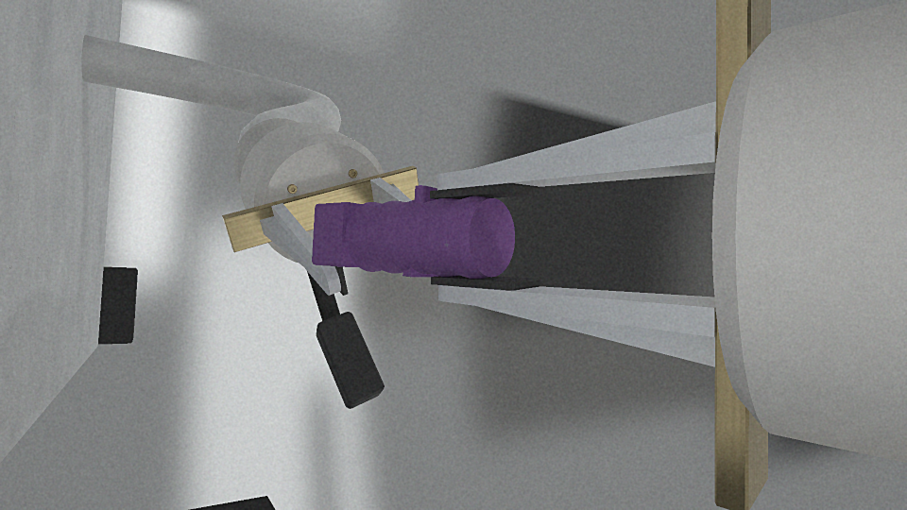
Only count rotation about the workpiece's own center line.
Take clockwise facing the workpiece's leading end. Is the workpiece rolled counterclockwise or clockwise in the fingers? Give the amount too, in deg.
counterclockwise, 4 degrees
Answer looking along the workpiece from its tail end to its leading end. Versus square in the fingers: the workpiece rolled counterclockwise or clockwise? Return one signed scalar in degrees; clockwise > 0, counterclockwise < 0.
4
